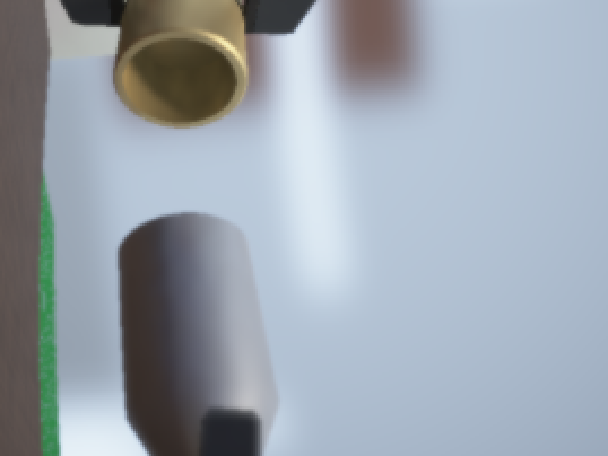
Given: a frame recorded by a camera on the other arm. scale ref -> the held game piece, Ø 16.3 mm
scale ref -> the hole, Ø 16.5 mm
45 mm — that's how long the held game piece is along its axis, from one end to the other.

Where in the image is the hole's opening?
(179, 83)
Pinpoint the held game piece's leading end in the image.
(183, 250)
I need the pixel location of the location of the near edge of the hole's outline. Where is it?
(181, 38)
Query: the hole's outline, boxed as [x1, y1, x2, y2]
[123, 38, 236, 123]
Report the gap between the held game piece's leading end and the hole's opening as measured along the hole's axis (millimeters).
24.9
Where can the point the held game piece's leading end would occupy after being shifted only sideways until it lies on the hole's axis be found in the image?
(174, 223)
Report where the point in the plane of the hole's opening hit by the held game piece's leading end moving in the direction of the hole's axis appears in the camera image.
(186, 111)
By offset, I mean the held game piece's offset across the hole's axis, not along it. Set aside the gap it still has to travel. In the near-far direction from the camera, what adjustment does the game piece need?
Move it nearer the camera.
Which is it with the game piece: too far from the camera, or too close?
Too far from the camera, 5.8 mm.
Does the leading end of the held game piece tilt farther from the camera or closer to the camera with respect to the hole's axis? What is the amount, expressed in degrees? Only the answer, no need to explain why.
2.2 degrees farther
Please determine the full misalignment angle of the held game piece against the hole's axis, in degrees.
6.2
